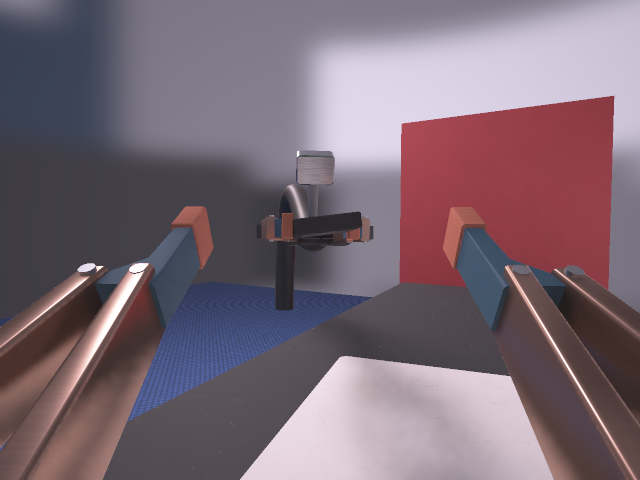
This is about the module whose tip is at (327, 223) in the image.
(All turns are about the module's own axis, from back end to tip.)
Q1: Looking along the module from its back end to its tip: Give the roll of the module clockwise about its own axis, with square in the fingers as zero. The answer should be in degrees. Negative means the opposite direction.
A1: 8

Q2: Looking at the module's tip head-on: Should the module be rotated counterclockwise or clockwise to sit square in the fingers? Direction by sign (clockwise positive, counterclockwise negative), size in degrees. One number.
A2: 8

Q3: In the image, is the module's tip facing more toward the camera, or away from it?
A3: Toward

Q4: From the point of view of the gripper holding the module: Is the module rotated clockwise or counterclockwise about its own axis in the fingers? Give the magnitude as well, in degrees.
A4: Clockwise, 8 degrees

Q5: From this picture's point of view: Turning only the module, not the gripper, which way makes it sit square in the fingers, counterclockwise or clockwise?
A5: Clockwise
